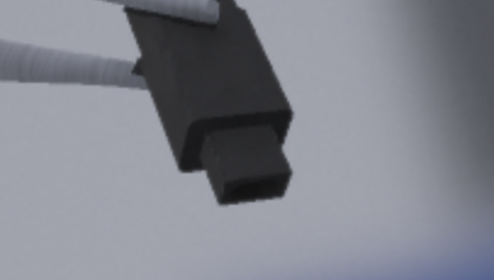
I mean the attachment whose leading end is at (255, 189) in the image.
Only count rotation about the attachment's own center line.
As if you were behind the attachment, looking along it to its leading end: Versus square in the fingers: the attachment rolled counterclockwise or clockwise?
Counterclockwise
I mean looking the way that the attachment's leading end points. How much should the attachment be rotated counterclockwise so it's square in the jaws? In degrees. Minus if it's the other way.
-13
